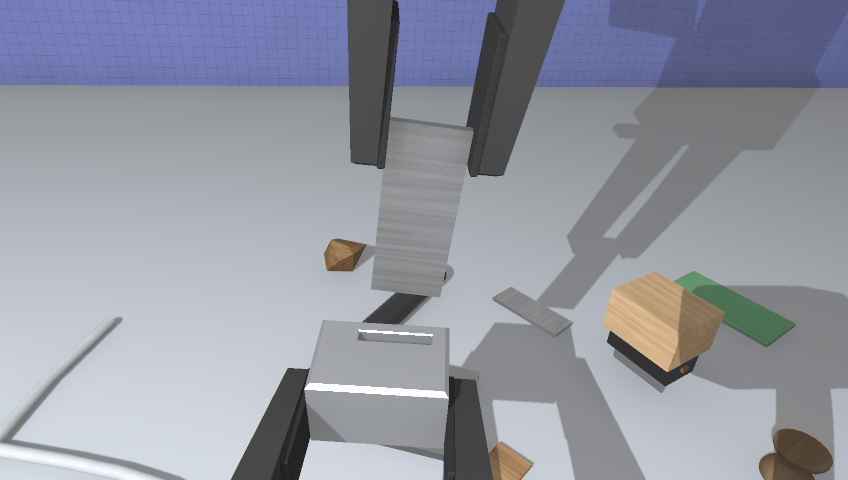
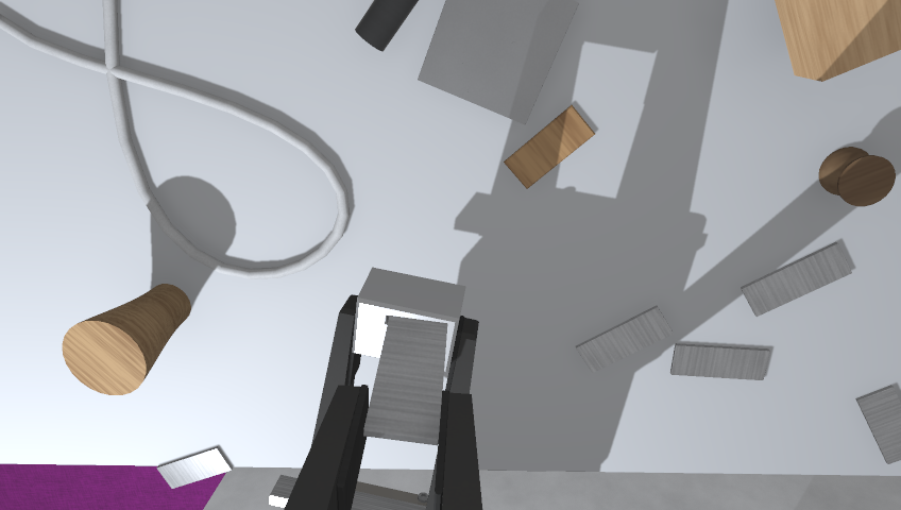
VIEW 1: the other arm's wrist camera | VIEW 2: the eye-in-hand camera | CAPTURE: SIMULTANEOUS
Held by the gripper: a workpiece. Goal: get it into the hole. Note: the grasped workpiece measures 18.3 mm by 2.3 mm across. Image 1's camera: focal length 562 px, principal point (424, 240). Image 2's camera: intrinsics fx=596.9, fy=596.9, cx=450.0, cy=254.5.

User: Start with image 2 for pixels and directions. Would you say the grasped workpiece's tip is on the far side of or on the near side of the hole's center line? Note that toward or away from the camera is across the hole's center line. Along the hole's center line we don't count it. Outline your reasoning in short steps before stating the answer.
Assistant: Image 2: tip at (418, 321), hole at (414, 325)
Image 1: tip at (405, 291), hole at (395, 337)
Let g be the gap along the axis, d the offset away from image 2's camera, and s the offset to the right in image 2
s ≈ 0.9 mm
In image 2 it looks -1.5 mm out along the axis: 0.6 g + 0.8 d = -1.5
In image 1 it looks 12.0 mm out along the axis: 0.69 g - 0.71 d - 0.14 s = 12.0
Solving: g = 8.8 mm, d = -8.5 mm
Answer: near side
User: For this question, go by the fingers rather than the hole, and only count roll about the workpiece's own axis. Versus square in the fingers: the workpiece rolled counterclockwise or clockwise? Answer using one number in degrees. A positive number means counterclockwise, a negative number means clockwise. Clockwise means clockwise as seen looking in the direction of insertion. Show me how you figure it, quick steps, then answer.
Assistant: Across its tip, its midline runs from (389, 317) to (447, 325)
Square in the fingers, that would run from (389, 319) to (447, 323)
So it's rolled about 5° clockwise
Answer: -5
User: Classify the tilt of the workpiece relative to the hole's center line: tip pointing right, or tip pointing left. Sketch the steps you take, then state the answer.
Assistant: Tip at (418, 321)
30 mm back along its center line: (408, 387)
If it were straight, that would be at (398, 385)
The difference has a component of 9.9 px right
At about 3.73 px/mm, that's 9.9 / 3.73 = 2.7 mm
Its rear end leans asin(2.7 / 30) = 5° that way, so its tip points left
Answer: left
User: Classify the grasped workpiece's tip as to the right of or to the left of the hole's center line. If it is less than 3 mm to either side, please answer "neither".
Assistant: neither
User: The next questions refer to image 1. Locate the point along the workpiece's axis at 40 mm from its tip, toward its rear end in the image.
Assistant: (426, 157)
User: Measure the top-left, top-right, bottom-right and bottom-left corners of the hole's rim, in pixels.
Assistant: (359, 330), (432, 335), (431, 343), (358, 339)
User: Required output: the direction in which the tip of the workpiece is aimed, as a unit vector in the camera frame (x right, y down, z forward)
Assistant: [-0.13, 0.79, 0.59]
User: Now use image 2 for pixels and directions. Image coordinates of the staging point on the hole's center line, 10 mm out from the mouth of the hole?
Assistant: (408, 343)
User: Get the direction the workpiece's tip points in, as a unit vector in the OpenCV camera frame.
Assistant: [0.04, -0.49, 0.87]
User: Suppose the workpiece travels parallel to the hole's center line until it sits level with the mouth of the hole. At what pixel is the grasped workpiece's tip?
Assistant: (423, 306)
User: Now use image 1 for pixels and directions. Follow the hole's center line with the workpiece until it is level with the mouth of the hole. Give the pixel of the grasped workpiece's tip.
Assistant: (405, 315)
